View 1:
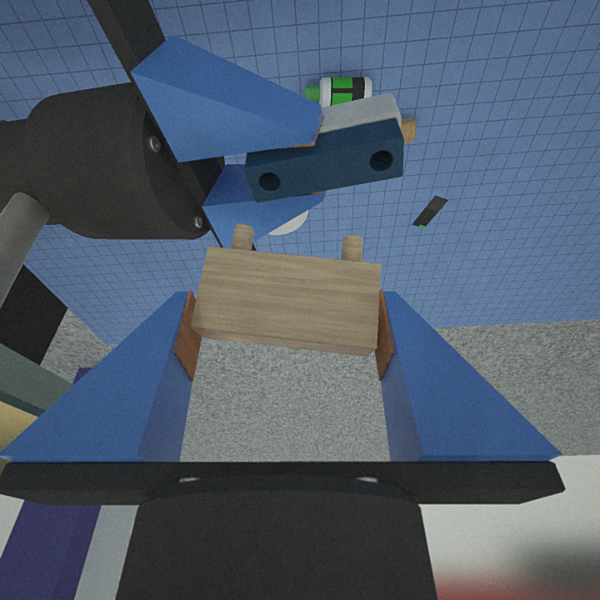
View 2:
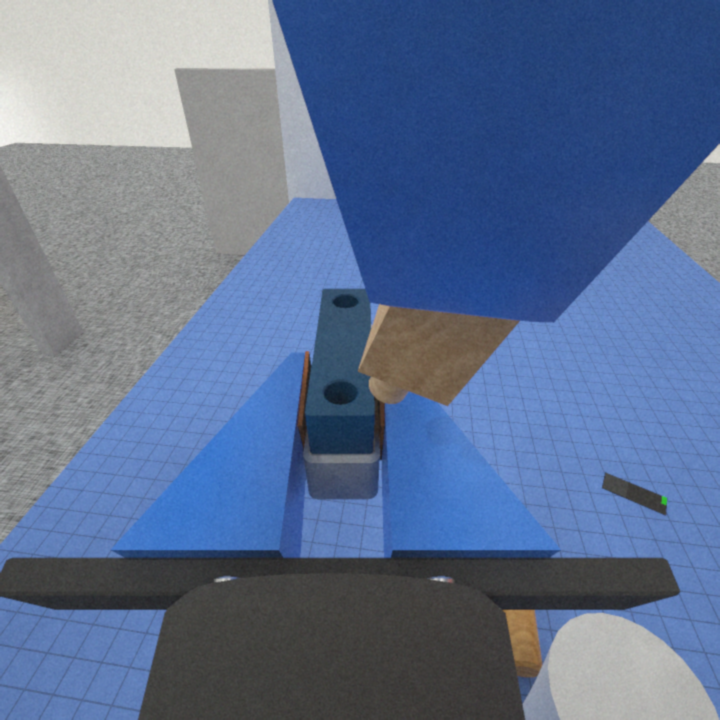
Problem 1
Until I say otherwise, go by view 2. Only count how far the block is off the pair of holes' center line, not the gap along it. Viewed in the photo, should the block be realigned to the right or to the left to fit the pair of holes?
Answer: Left

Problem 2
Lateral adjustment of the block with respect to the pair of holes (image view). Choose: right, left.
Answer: Left

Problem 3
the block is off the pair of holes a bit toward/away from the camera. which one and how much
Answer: toward, 11.1 mm

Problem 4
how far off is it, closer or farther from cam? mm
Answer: closer, 11.1 mm

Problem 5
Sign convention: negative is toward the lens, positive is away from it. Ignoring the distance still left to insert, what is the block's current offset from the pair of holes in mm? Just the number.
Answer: -11.1

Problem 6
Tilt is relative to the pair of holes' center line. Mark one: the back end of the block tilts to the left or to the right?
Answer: right

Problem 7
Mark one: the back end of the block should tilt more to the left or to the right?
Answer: left

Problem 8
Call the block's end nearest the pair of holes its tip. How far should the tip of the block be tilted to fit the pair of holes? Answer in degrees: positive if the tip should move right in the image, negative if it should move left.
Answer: +17°

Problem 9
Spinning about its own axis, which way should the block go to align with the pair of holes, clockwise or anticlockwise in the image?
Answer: It should go anticlockwise.

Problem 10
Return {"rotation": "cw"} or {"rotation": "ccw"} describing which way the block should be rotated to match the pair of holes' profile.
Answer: {"rotation": "ccw"}

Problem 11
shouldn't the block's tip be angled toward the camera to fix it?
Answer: yes
